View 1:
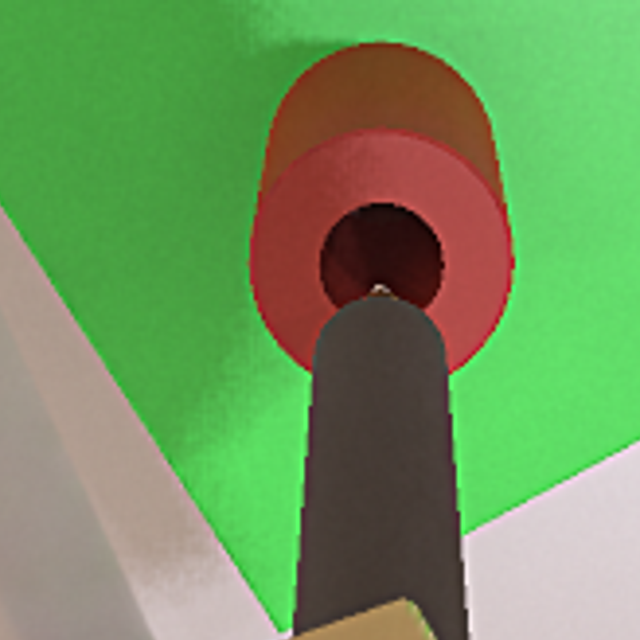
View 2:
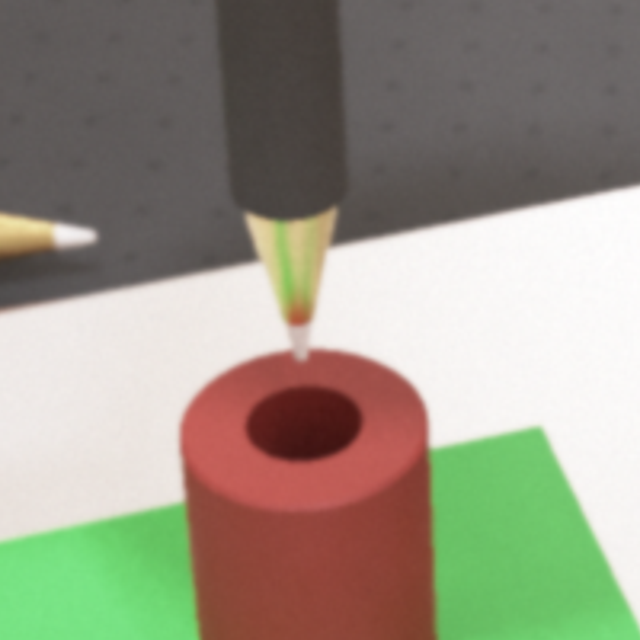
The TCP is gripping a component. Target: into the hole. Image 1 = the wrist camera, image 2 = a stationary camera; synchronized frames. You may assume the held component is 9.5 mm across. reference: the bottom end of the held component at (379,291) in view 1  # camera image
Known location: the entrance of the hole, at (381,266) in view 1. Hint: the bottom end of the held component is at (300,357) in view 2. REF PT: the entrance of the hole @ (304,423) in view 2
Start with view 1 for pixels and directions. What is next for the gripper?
It's lined up and straight, so guide it straight in.
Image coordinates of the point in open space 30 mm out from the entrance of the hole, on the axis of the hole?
(382,387)
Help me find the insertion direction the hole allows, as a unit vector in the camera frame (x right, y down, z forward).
[0.00, -0.52, 0.85]
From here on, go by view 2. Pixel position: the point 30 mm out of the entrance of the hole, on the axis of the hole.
(285,135)
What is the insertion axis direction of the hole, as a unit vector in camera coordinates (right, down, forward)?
[-0.02, 0.81, 0.58]
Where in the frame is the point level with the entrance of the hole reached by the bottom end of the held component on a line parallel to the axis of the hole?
(305,422)
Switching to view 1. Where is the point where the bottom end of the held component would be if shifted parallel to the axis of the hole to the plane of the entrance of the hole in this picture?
(379,265)
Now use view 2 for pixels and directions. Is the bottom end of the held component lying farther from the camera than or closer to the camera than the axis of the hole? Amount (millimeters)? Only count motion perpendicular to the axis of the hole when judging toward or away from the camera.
0.1 mm farther
